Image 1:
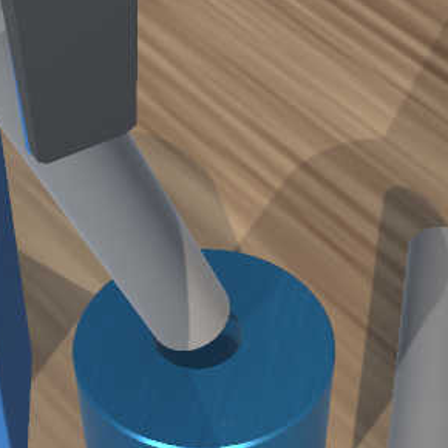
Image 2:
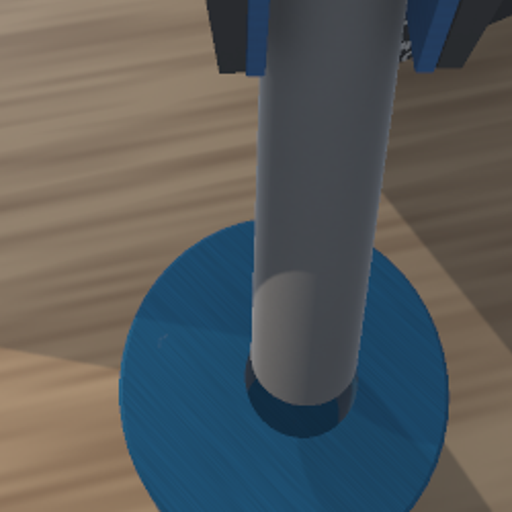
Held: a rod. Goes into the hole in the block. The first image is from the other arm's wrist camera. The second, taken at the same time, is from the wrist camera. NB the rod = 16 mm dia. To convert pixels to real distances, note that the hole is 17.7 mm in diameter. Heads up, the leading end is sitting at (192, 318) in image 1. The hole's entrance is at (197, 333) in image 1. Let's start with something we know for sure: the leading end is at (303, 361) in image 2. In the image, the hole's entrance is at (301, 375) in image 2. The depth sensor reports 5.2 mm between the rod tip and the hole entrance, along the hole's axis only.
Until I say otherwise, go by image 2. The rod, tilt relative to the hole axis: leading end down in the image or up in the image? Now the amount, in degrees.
down, 20°
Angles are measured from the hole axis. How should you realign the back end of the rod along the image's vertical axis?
Tilt it down
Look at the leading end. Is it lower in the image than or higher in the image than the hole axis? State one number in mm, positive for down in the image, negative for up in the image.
-0.9
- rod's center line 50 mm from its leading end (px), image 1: (92, 168)
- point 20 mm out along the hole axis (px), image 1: (195, 264)
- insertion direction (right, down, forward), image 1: [0.01, 0.62, 0.79]
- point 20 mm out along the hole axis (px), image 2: (310, 343)
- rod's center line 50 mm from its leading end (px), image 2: (323, 122)
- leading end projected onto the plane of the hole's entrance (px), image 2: (301, 369)
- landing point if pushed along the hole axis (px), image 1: (193, 335)
